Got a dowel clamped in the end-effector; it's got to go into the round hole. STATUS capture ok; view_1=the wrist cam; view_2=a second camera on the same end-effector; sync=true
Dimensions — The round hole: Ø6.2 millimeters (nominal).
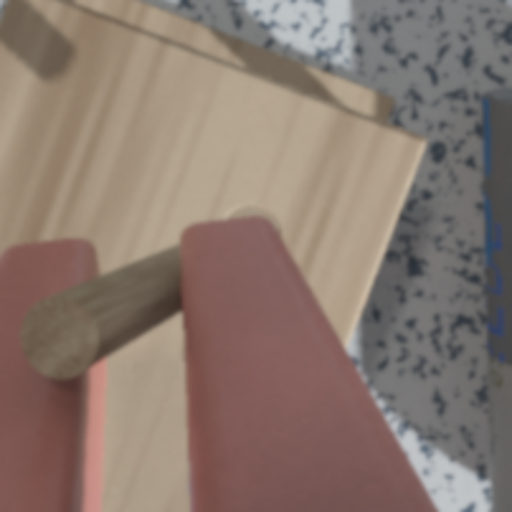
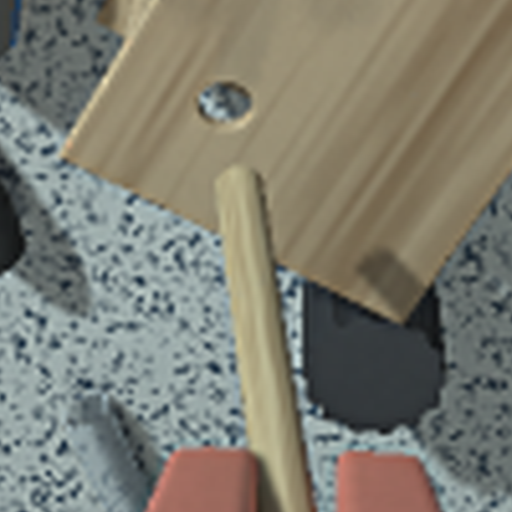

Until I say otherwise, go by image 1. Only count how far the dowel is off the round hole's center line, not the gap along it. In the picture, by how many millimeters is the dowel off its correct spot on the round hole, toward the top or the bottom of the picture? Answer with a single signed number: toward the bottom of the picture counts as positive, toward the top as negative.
-1.0 mm
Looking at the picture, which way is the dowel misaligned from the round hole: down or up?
Up
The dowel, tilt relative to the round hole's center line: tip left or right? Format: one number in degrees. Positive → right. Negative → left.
10.5
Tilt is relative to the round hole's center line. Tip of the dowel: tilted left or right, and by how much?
Right by 10.5°
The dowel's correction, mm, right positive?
2.2 mm
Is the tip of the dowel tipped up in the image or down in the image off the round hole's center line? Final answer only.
down
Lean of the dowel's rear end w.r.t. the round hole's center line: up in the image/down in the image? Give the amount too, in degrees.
7.9° up
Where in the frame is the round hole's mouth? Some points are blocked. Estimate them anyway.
[250, 235]
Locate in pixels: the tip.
[230, 251]
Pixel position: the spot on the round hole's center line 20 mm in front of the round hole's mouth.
[256, 284]
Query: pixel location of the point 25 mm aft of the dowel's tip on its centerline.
[179, 276]
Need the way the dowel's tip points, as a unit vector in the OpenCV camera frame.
[0.28, 0.13, 0.95]
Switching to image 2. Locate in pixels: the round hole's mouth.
[225, 106]
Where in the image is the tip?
[238, 183]
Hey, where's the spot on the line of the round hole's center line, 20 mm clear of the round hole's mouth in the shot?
[214, 226]
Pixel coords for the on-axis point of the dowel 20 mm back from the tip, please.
[263, 350]
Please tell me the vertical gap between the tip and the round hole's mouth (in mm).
11.5
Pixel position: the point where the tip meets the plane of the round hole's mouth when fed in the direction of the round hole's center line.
[243, 116]
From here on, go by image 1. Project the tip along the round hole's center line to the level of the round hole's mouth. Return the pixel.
[229, 225]
